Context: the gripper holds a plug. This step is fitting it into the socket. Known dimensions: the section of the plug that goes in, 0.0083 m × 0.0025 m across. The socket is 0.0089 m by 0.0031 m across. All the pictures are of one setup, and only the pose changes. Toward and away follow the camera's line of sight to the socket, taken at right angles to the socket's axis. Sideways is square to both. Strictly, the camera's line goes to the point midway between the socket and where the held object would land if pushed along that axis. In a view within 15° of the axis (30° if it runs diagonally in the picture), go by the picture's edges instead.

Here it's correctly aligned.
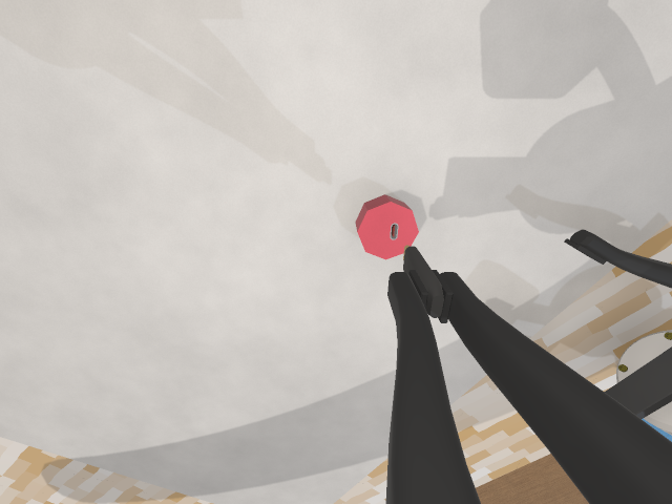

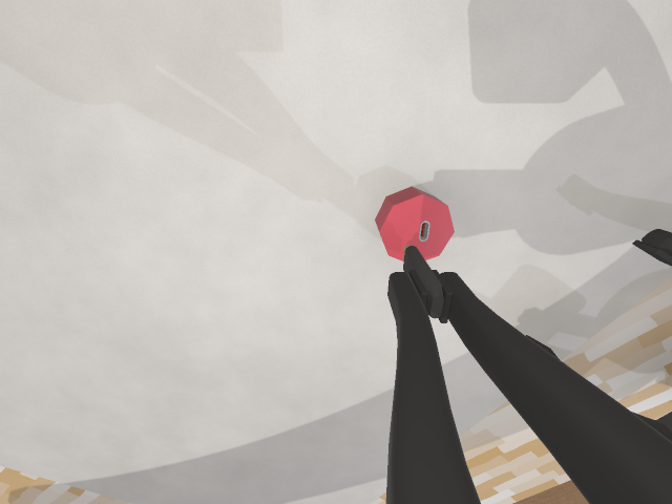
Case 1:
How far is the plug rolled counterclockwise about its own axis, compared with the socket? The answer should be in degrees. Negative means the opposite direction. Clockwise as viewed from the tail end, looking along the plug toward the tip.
0.0
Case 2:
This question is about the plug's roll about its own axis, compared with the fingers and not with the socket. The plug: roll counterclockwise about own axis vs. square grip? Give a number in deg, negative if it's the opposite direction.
0.0
